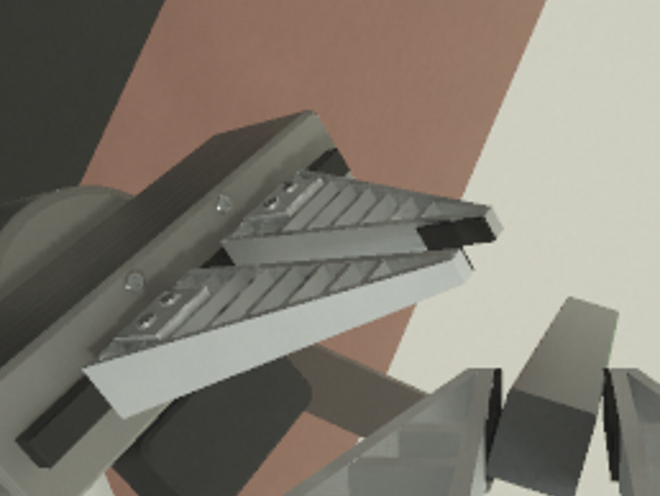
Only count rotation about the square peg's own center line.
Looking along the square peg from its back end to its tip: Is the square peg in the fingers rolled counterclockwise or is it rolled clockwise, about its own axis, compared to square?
clockwise
